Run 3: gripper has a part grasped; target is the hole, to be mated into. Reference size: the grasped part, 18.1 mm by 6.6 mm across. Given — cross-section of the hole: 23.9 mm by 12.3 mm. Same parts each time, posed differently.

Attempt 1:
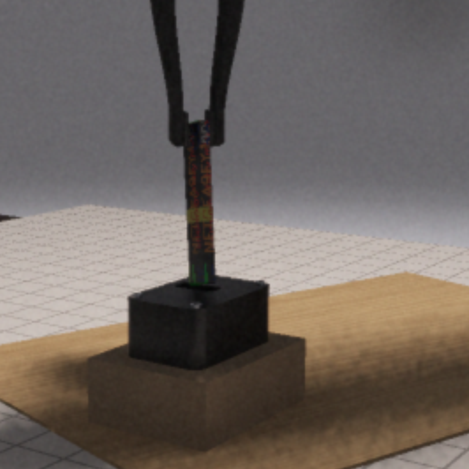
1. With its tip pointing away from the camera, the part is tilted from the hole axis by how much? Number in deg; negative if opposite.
-13

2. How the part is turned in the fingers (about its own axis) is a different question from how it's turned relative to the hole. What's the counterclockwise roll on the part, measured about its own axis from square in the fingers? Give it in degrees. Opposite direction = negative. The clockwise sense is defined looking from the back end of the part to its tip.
+19

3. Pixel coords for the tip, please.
x=202, y=284

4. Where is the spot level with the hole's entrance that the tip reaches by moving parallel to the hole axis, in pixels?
x=202, y=289

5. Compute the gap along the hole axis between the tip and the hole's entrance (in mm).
2.9 mm

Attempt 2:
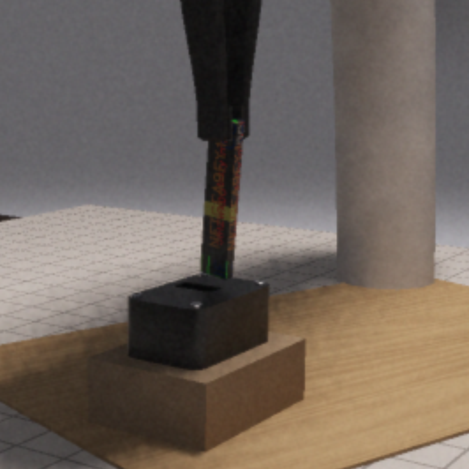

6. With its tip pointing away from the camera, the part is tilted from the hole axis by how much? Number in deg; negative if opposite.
+6

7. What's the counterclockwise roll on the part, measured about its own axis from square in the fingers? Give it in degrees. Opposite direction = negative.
0

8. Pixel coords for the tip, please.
x=216, y=274

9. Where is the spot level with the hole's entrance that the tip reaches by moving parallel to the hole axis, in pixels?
x=216, y=283

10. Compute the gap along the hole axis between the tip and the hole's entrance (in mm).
4.9 mm

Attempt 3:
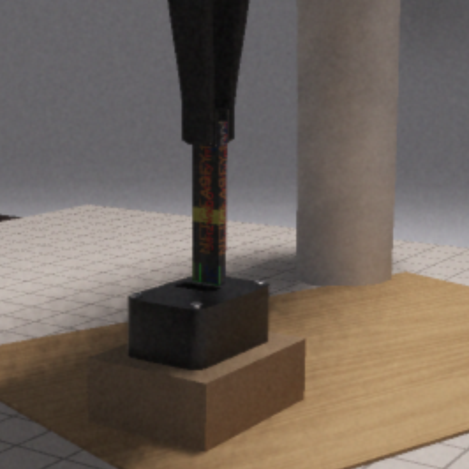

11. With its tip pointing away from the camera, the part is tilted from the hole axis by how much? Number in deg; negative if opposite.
0

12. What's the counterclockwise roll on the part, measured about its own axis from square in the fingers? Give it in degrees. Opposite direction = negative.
-4

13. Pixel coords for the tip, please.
x=208, y=282

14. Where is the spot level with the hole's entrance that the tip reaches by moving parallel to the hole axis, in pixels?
x=208, y=288

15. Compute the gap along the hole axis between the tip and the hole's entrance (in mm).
3.3 mm

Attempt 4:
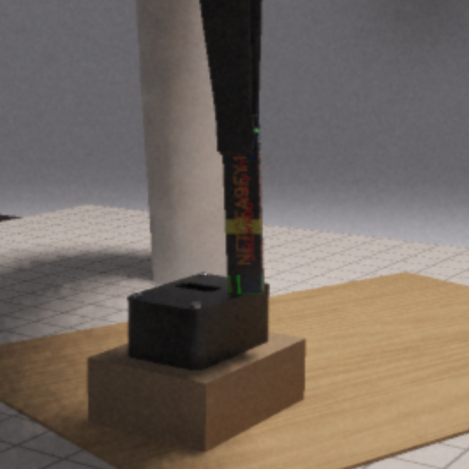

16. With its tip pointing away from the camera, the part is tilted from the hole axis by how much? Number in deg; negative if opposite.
+4

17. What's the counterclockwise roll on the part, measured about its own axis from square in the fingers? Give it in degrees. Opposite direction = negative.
0

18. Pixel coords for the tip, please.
x=246, y=292

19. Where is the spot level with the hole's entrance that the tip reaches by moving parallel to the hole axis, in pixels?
x=246, y=294

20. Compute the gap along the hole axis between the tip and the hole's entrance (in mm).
0.6 mm

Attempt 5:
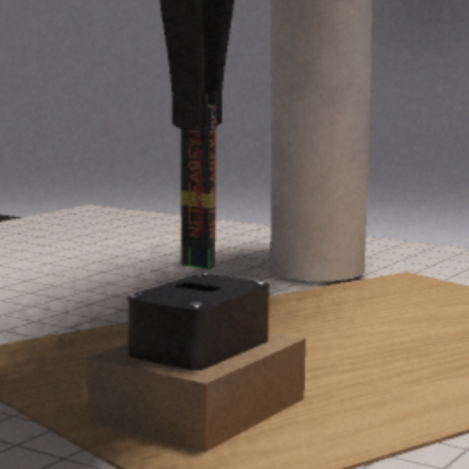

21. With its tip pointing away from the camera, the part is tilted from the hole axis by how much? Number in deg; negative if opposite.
0

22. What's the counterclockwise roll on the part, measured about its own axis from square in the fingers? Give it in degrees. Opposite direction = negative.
0

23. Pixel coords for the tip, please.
x=197, y=266

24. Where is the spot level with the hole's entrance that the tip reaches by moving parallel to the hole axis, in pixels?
x=197, y=286

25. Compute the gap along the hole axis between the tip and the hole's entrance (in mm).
11.0 mm

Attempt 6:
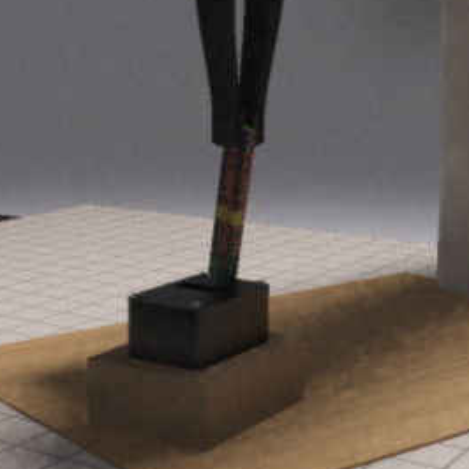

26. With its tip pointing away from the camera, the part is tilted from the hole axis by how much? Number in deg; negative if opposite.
+5

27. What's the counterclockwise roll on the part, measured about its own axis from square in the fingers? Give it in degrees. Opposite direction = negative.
0

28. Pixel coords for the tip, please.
x=221, y=278

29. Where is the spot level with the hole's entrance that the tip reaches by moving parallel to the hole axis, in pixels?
x=221, y=280

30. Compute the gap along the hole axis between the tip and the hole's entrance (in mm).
1.4 mm

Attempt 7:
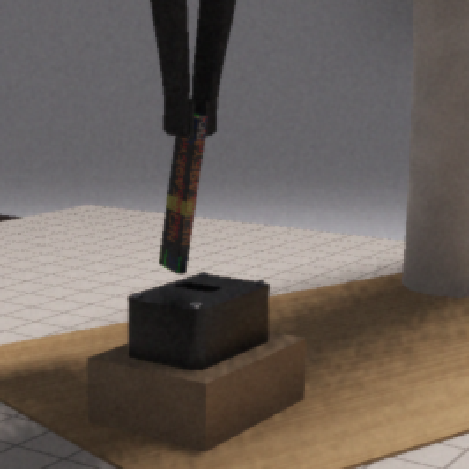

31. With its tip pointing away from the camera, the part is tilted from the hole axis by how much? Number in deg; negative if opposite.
+3

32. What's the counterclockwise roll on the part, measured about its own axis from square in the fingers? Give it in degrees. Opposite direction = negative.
0

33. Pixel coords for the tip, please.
x=172, y=269

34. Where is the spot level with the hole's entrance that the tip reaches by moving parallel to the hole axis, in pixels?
x=172, y=282

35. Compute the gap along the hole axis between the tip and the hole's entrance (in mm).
7.0 mm
